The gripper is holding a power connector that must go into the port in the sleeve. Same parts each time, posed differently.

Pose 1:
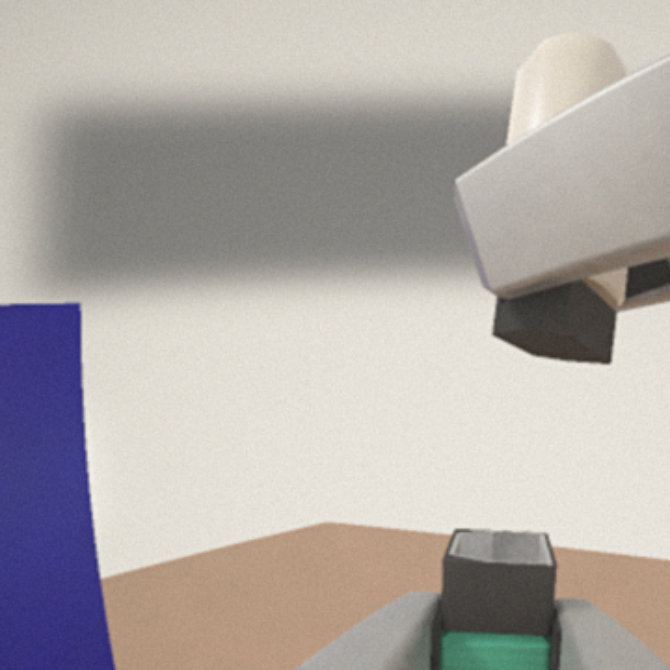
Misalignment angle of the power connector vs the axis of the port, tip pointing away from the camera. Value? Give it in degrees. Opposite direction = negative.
-6
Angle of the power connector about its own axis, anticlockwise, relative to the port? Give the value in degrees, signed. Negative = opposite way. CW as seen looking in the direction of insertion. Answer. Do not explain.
-26
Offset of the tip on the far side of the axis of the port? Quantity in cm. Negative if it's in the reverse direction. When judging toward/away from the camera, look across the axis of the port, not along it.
0.04
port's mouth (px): [500, 545]

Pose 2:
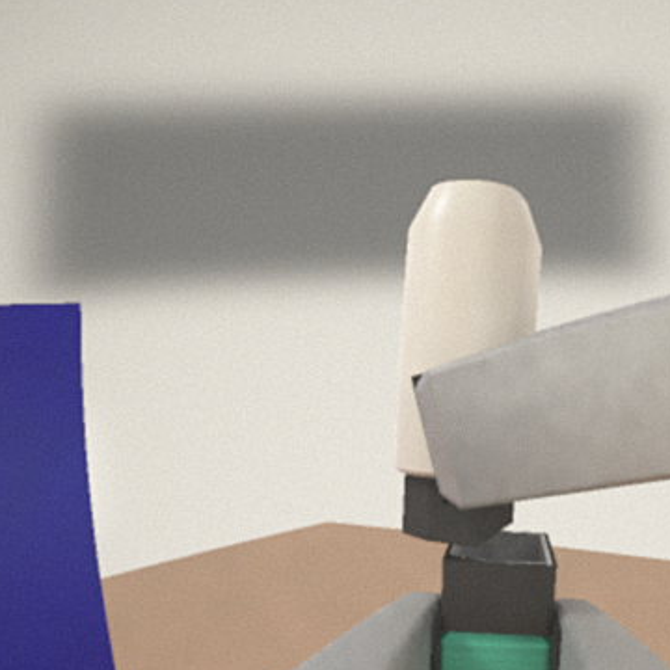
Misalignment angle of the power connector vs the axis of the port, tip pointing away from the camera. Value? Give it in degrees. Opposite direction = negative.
0
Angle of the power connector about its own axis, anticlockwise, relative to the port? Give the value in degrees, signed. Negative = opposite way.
-14
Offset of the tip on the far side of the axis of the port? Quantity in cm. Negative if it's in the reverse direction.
-0.03
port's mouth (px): [500, 545]

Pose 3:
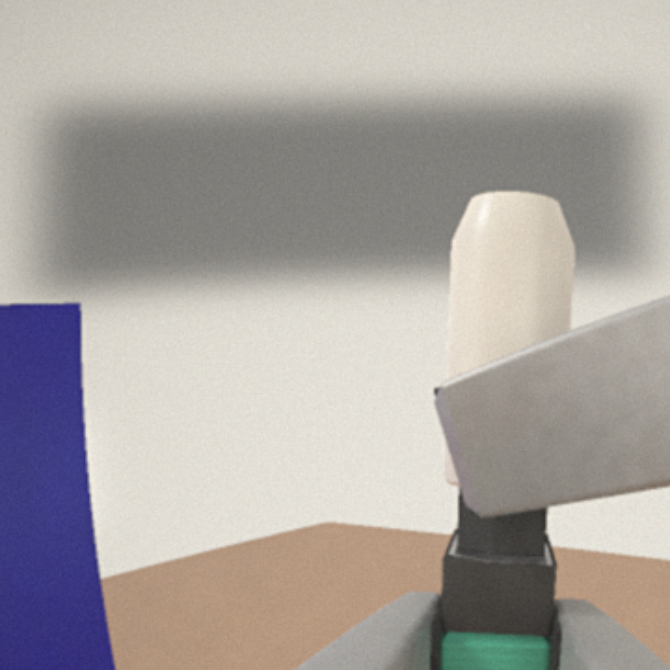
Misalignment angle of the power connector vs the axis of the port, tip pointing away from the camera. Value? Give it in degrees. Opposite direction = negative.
0
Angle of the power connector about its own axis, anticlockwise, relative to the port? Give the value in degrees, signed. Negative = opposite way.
0
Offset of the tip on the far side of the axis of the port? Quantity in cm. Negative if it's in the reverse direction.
0.00
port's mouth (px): [500, 545]

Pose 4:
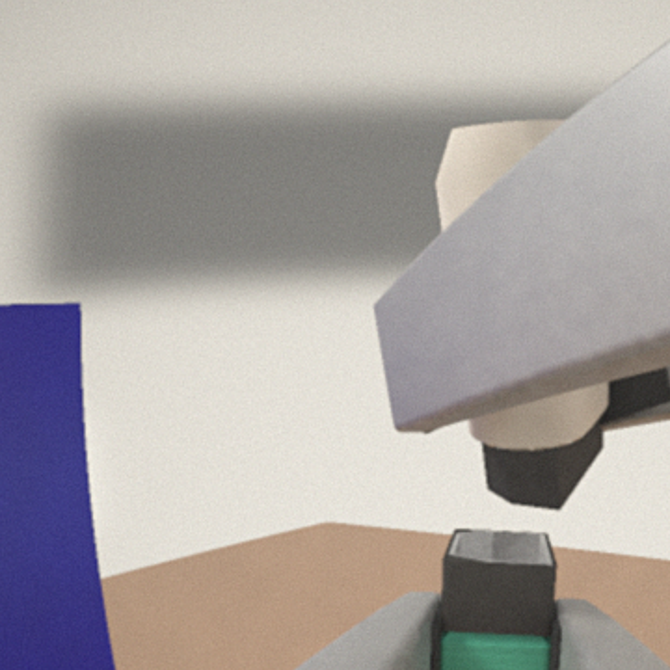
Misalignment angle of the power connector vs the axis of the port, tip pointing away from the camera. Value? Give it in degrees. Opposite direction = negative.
21
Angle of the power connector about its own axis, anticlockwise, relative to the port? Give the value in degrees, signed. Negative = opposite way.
-24
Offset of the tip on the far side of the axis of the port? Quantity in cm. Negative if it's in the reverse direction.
0.04
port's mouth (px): [500, 545]

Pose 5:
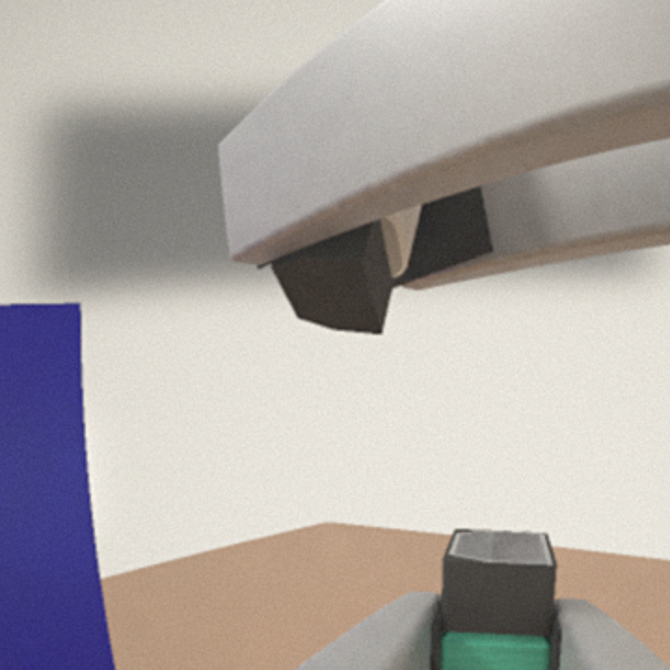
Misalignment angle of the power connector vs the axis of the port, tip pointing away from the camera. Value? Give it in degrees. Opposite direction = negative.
-20
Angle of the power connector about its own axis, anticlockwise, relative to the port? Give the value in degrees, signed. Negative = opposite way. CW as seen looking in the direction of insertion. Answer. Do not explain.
1
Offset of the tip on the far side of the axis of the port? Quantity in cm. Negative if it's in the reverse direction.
-0.85
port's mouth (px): [500, 545]

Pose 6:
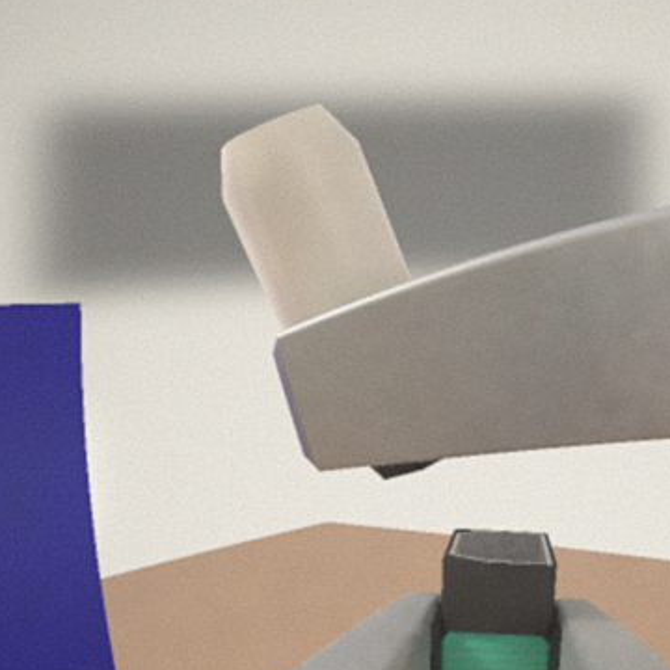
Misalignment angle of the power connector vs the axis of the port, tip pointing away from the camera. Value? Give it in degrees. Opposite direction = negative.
23
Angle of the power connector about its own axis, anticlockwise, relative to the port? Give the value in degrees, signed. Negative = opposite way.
26
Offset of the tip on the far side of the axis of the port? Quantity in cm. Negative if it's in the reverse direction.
0.13
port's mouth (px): [500, 545]
